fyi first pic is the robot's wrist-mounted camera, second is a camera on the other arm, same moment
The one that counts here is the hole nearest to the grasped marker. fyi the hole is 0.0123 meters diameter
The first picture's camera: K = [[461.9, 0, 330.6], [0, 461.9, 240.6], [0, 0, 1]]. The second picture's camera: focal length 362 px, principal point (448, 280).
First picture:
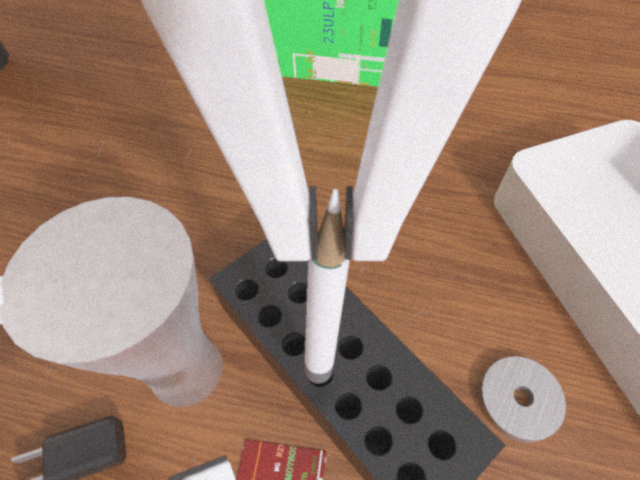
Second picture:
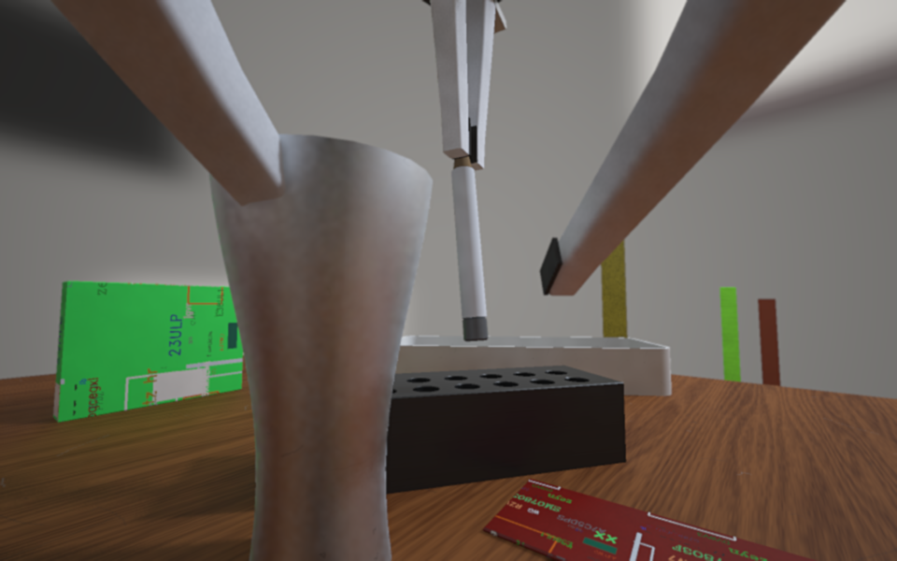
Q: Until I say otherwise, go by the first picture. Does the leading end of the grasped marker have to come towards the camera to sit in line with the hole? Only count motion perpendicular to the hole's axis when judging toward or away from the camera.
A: no
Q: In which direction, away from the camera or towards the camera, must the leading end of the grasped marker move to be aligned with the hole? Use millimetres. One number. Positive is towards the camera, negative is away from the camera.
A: -4.8
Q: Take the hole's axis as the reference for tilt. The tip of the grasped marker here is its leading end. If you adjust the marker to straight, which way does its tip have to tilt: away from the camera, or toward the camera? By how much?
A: Away from the camera, 6 degrees
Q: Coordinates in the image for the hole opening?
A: (320, 373)
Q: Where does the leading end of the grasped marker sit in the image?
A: (318, 370)
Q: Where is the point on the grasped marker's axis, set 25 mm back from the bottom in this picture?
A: (320, 344)
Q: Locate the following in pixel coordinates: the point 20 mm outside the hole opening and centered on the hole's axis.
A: (319, 360)
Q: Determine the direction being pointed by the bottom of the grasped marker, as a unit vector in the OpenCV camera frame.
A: [-0.06, 0.62, 0.78]
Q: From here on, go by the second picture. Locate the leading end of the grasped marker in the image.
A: (476, 341)
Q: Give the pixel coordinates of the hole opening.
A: (467, 386)
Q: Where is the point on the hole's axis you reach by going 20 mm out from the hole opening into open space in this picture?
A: (466, 343)
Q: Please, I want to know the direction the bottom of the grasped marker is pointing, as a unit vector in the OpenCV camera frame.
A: [0.07, 0.98, -0.16]
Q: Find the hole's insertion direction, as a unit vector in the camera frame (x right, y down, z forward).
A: [0.00, 1.00, -0.06]
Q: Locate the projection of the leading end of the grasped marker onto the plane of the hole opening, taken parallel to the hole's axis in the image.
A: (476, 387)
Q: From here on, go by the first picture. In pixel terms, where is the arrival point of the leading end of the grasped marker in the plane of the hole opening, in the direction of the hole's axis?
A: (319, 384)
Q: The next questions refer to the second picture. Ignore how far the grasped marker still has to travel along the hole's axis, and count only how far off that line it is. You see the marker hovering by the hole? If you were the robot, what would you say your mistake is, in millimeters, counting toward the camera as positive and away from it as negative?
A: +2.2 mm
